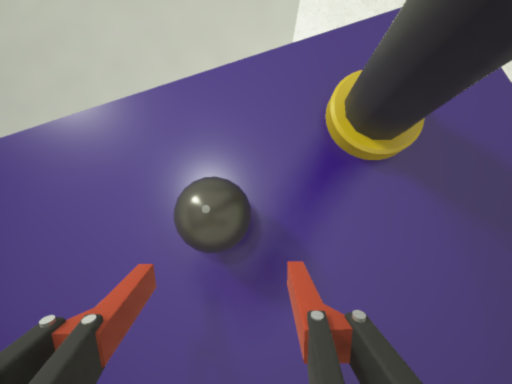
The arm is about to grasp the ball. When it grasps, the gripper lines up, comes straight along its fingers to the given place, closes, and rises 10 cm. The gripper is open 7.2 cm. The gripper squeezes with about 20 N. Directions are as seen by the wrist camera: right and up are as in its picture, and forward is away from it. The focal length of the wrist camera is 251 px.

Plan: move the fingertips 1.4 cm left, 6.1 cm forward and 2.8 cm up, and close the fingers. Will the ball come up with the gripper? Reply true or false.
true
